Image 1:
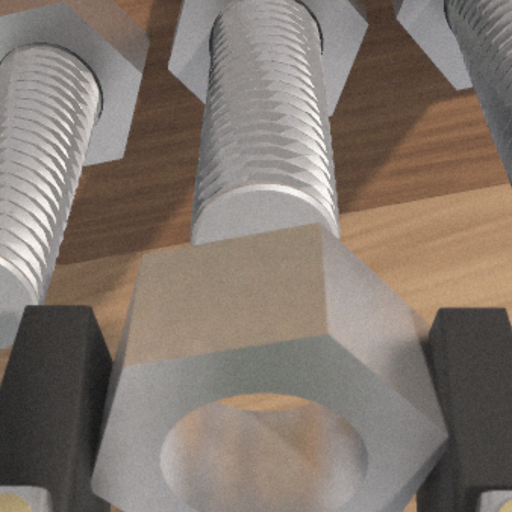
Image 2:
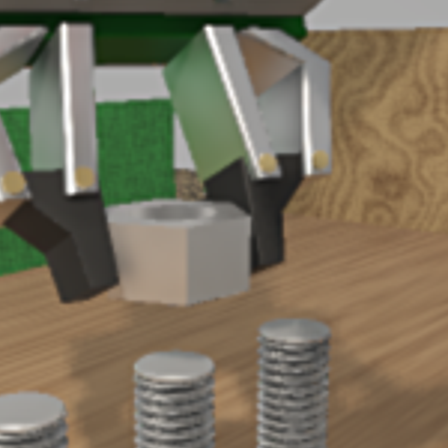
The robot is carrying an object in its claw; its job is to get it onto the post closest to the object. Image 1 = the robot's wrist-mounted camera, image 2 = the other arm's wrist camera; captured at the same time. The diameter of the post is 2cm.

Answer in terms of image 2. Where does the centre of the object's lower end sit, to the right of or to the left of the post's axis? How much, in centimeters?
0.01 cm right

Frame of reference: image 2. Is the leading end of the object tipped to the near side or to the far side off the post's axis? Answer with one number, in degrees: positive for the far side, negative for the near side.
0

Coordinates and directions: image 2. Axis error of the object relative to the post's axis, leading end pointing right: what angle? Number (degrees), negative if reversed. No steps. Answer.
0
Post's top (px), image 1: [265, 249]
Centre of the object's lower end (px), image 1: [264, 349]
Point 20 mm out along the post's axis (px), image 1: [264, 355]
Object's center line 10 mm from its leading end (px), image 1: [264, 414]
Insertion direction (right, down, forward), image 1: [0.02, -0.68, 0.74]
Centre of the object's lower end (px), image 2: [173, 285]
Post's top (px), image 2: [174, 363]
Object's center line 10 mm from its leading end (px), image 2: [172, 242]
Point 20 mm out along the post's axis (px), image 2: [172, 281]
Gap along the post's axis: 1.92 cm
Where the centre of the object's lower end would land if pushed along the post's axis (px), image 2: [174, 363]
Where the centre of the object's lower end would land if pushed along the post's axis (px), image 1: [265, 248]
